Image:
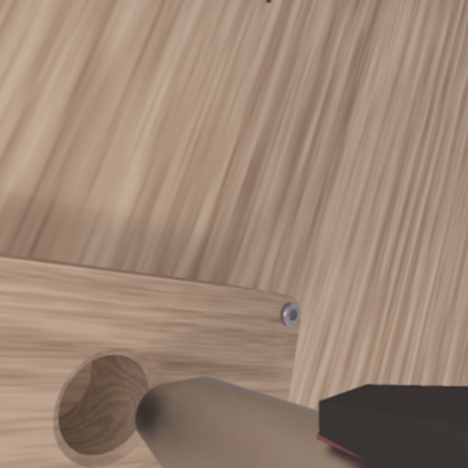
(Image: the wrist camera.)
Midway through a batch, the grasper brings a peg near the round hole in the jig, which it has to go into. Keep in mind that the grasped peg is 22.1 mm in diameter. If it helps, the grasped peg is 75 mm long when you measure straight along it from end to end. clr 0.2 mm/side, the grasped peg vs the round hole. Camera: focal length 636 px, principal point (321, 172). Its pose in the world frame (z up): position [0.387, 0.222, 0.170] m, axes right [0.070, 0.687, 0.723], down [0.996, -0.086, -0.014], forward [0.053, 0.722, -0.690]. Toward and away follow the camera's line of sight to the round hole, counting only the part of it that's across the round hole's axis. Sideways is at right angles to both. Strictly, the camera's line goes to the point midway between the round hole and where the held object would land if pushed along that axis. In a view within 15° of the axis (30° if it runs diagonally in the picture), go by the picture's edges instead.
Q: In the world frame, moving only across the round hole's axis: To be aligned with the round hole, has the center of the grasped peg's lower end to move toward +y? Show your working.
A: Move toward the bottom of the picture ≈ 3.2 mm, along [0.77, -0.64, 0.00]
Move further from the camera ≈ -11.1 mm, along [0.64, 0.77, 0.00]
y: 3.2 × -0.64 + -11.1 × 0.77 = -10.6 mm
Answer: no
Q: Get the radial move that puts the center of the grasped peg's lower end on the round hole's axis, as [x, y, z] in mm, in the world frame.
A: [-4.6, -10.6, 0.0]
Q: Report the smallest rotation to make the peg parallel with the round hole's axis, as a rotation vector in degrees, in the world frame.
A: [6, -3, 0]
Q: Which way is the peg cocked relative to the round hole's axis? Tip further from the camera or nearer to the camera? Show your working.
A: If it were straight, the peg would be seen about 37° from end-on
It's seen about 43° from end-on
Its rear end leans 43 - 37 = 6° further from the camera, so its tip points nearer to the camera
Answer: nearer
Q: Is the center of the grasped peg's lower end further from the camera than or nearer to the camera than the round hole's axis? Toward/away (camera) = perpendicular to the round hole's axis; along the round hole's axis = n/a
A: further
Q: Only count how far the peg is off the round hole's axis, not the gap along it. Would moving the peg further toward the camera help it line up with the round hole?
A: Yes
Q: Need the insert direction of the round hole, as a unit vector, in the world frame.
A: [0.00, 0.00, -1.00]
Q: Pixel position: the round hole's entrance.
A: (110, 406)
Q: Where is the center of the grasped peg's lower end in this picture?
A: (157, 411)
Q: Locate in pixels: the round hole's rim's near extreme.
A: (70, 388)
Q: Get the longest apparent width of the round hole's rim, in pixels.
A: 109
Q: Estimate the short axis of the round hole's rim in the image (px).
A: 82
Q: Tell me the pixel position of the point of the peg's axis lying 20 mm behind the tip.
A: (216, 434)
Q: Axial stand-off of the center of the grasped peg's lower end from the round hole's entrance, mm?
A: 2.3 mm
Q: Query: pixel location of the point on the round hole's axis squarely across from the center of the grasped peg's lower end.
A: (115, 408)
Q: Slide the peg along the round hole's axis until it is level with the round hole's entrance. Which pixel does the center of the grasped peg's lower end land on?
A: (152, 409)
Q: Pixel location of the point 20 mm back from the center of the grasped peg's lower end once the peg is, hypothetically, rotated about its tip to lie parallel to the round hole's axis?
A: (208, 434)
